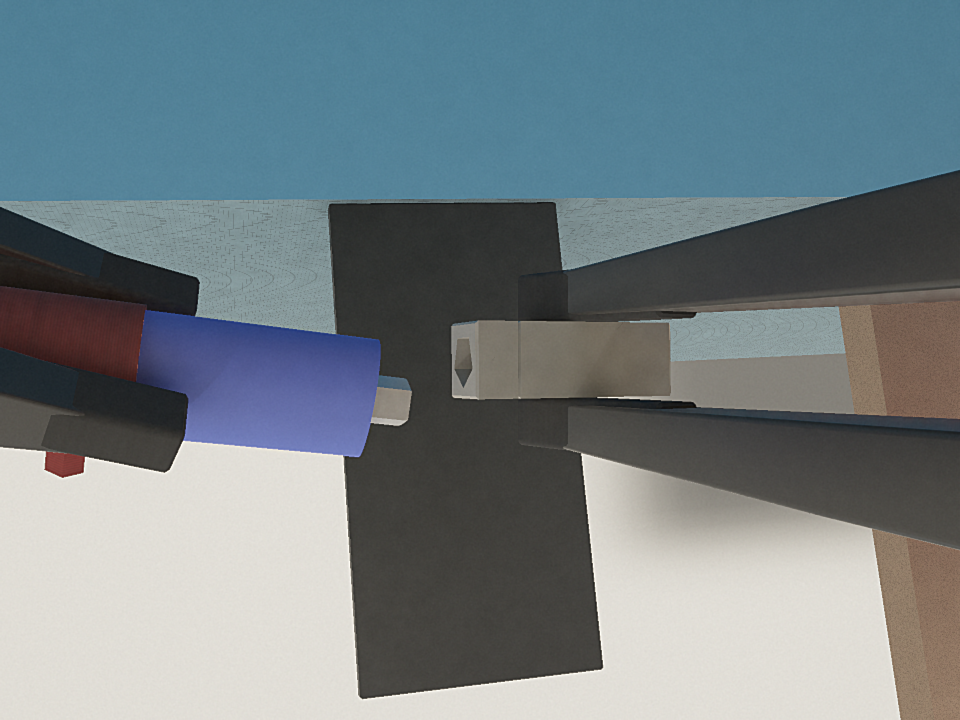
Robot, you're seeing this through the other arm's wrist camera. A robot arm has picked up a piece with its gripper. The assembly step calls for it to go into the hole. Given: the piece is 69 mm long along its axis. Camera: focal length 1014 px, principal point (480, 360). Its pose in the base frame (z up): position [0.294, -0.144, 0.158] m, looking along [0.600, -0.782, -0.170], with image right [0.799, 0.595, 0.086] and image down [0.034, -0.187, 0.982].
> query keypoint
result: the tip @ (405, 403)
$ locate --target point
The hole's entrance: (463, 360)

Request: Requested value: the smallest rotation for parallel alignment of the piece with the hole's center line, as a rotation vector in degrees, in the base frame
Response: [-2, 7, -2]

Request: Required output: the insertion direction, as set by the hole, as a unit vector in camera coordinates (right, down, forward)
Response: [0.93, 0.00, 0.36]

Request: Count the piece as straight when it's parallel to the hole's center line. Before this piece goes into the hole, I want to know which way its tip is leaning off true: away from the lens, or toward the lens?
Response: Toward the lens

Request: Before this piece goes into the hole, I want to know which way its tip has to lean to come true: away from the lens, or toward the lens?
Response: Away from the lens

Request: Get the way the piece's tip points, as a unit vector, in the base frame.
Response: [0.94, 0.31, 0.15]

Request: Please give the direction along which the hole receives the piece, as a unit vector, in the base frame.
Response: [0.96, 0.27, 0.02]

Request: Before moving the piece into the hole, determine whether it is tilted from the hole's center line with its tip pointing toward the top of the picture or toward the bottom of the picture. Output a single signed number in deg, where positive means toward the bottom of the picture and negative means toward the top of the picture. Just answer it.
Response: +7

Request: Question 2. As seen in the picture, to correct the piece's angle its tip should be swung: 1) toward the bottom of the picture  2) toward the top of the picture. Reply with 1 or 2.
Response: 2

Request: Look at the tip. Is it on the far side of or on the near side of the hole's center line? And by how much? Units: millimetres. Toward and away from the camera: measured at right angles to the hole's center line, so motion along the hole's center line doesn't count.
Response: near side, 1.4 mm

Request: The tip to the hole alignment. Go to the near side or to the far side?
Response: far side

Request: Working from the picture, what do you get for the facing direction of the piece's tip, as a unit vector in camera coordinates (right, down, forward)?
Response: [0.95, 0.12, 0.30]

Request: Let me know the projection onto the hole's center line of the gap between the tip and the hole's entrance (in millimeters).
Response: 9.5 mm

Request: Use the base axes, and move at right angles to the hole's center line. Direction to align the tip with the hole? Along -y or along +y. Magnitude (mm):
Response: -y, 0.3 mm

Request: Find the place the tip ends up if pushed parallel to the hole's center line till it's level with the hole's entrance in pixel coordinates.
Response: (466, 402)

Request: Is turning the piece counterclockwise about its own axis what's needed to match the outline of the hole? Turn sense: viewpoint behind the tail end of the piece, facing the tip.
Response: yes
